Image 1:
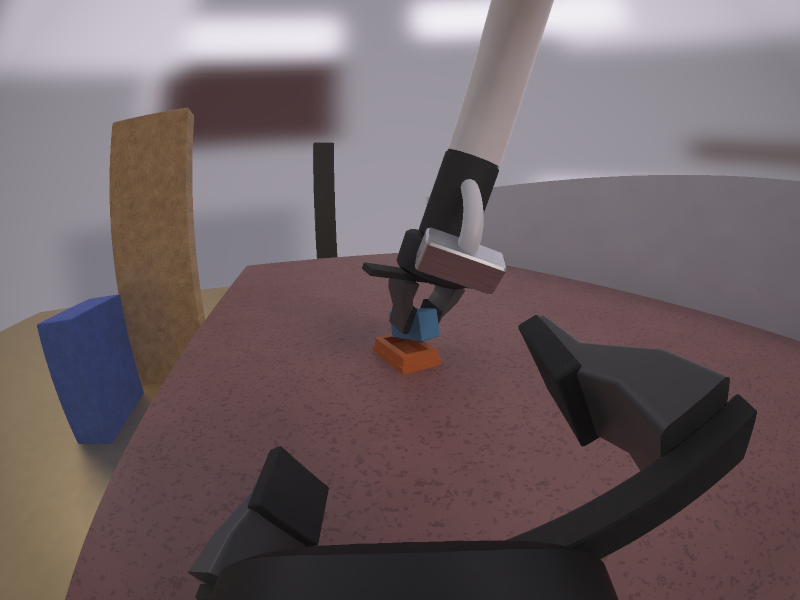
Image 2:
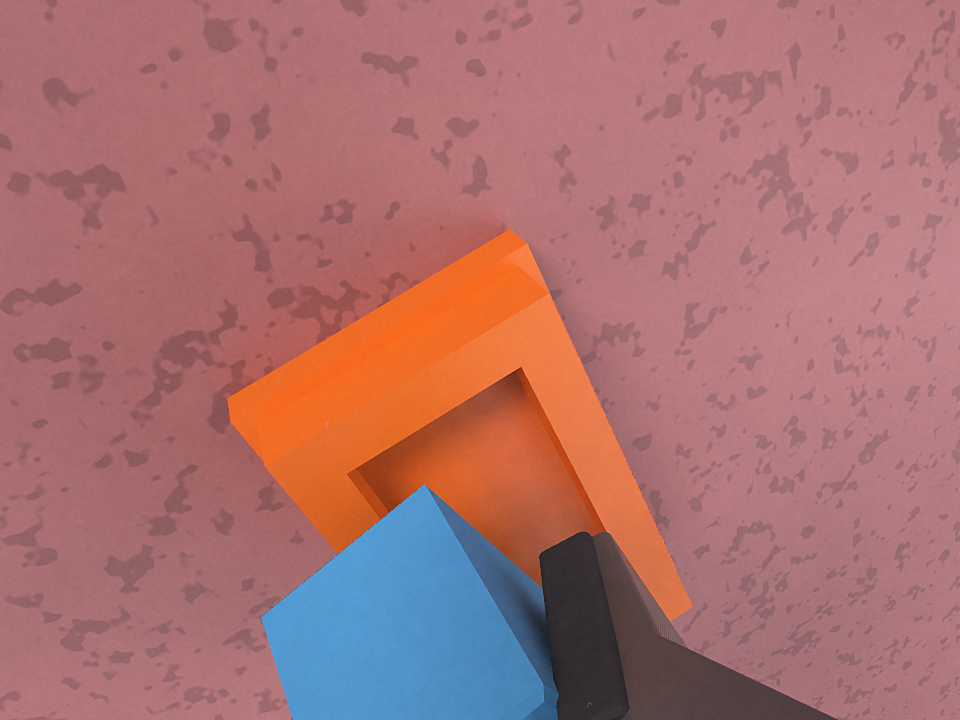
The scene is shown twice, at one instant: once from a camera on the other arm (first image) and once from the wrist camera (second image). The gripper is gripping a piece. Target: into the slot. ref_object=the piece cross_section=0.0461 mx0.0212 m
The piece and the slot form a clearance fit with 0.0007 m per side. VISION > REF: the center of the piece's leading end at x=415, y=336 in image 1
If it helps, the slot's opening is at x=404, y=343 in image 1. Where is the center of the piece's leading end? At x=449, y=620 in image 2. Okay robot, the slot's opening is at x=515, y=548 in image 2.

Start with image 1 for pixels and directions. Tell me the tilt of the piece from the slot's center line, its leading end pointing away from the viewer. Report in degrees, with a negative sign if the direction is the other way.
-8
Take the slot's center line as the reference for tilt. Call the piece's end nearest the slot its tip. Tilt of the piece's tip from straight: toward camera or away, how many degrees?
Toward, 8°
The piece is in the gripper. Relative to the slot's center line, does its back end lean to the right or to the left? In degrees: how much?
left, 7°
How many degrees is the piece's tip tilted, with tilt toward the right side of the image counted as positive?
7°
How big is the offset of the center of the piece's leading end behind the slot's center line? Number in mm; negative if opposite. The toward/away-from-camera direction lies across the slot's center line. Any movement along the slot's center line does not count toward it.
5.2
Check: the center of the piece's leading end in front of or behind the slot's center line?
behind
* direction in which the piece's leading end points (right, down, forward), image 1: [0.15, 0.98, 0.09]
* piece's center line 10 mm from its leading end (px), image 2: x=486, y=689
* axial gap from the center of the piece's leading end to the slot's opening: 4.4 mm
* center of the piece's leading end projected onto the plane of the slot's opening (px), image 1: x=415, y=341
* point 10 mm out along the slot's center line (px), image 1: x=404, y=333
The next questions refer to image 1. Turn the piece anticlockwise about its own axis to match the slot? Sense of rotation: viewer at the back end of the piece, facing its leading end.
no
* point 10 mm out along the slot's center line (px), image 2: x=547, y=603
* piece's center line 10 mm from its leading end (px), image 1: x=413, y=326
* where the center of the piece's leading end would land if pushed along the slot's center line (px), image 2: x=439, y=595
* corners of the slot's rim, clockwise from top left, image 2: x=346, y=474, x=521, y=366, x=645, y=606, x=511, y=692
